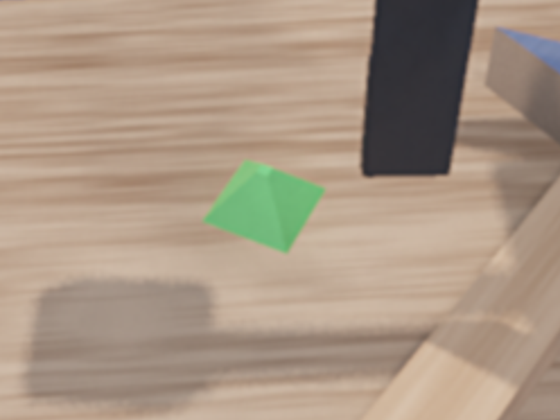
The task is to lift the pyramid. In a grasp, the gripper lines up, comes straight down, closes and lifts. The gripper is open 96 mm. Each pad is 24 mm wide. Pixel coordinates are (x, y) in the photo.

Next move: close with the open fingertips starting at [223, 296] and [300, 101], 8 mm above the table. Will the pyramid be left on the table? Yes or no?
Yes
